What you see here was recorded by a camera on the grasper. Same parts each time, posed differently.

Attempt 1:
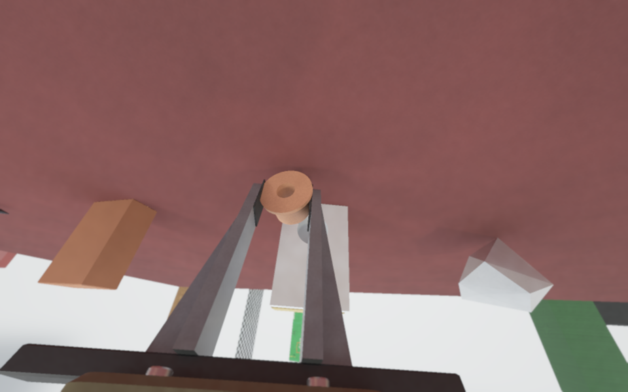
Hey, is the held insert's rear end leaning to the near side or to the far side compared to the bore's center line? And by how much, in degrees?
6° to the far side
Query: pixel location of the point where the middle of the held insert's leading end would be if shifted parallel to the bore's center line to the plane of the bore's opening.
(293, 227)

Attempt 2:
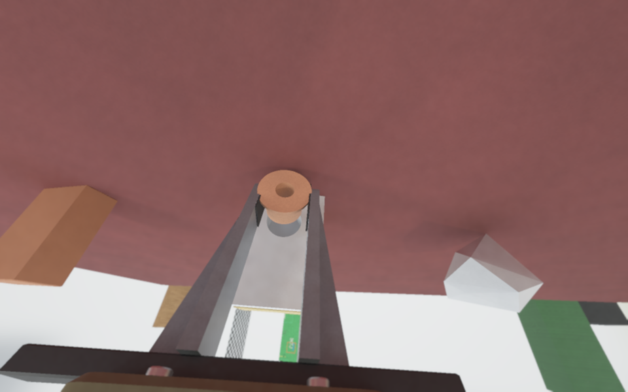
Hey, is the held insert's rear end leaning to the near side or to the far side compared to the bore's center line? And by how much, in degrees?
6° to the far side
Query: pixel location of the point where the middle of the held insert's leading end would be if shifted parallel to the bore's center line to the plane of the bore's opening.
(284, 217)

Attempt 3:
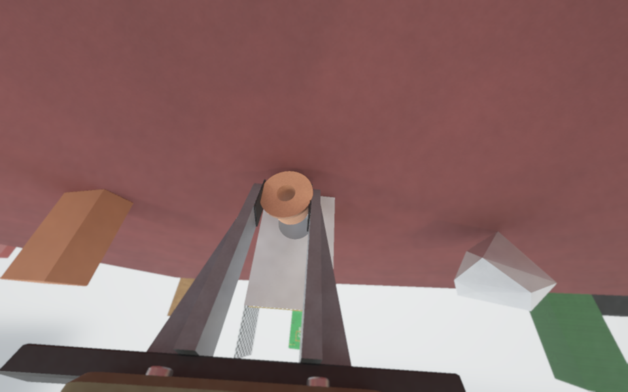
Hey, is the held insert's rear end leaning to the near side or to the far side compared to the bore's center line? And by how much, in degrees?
2° to the far side
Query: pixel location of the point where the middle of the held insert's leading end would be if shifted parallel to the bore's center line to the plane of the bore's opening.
(292, 217)
